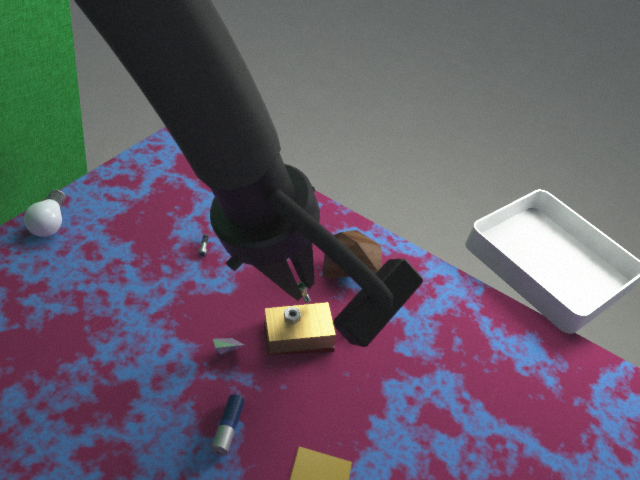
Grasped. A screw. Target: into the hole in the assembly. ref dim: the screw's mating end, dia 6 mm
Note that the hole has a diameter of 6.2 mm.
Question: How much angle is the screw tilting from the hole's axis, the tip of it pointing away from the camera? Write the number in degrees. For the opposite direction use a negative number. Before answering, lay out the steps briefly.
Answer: Tip at [307, 300]
20 mm back along its center line: [302, 290]
If it were straight, that would be at [308, 286]
The difference has a component of 2.7 px nearer to the camera
At about 0.83 px/mm, that's 2.7 / 0.83 = 3.3 mm
Its rear end leans asin(3.3 / 20) = 9° that way, so its tip points further from the camera
Answer: 9
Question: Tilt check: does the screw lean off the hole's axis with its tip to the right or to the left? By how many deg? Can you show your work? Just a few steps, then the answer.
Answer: Tip at [307, 300]
20 mm back along its center line: [302, 290]
If it were straight, that would be at [308, 286]
The difference has a component of 5.9 px to the left
At about 1.08 px/mm, that's 5.9 / 1.08 = 5.5 mm
Its rear end leans asin(5.5 / 20) = 16° that way, so its tip points to the right
Answer: right, 16°
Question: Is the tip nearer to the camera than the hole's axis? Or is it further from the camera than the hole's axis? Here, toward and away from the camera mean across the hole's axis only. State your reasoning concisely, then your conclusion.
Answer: Tip at [307, 300], hole at [292, 313]
Gap along the axis ≈ 1.0 mm
Pushed straight in, it lands at [307, 301]
Its miss has a component of 13.0 px further from the camera
Scale that way ≈ 0.83 px/mm
Offset = 13.0 / 0.83 = 15.7 mm
Answer: further
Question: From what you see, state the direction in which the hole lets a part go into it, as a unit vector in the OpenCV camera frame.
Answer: [-0.06, 0.69, 0.72]
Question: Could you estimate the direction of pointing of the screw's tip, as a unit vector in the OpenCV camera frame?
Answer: [0.23, 0.56, 0.80]
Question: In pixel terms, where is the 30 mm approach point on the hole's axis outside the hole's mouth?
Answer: [293, 292]
